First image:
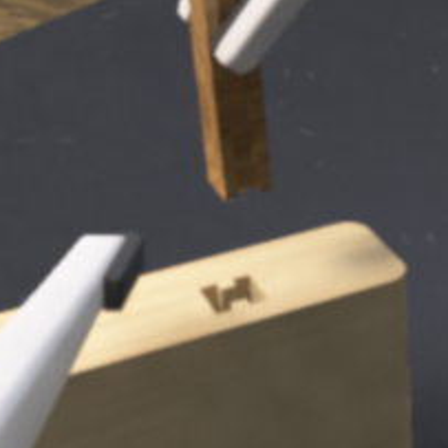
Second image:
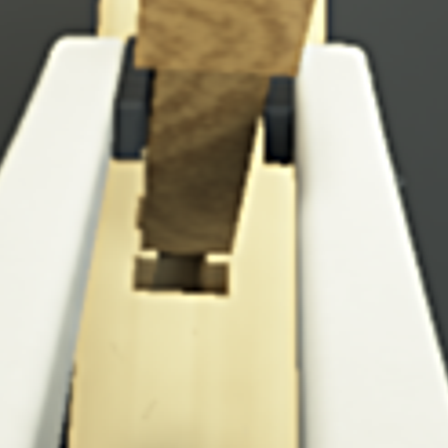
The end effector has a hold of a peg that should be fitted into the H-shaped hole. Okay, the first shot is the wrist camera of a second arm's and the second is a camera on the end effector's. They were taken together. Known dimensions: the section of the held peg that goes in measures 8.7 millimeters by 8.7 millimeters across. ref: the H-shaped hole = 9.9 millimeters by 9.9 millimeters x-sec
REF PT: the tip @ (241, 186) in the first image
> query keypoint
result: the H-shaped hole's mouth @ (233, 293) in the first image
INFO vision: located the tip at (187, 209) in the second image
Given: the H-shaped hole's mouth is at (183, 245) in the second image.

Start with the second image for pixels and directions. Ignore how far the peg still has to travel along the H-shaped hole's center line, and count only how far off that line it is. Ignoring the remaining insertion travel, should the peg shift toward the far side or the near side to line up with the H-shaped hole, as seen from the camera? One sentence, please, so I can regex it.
It should shift toward the far side.

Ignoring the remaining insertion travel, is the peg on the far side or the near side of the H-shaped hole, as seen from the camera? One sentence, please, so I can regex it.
It is on the near side.

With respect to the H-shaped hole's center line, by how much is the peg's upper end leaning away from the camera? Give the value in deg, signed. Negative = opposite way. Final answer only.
1

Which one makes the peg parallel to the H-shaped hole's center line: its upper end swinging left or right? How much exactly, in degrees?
Right, 1°

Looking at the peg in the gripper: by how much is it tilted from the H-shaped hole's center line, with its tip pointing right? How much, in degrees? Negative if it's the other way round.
1
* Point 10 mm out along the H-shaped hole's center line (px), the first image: (229, 244)
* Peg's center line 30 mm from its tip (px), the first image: (223, 29)
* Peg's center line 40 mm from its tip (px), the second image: (213, 38)
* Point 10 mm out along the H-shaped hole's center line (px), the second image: (189, 216)
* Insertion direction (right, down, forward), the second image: [-0.10, 0.51, 0.86]
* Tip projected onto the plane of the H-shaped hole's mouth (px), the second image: (173, 272)
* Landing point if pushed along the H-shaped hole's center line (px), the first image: (249, 291)
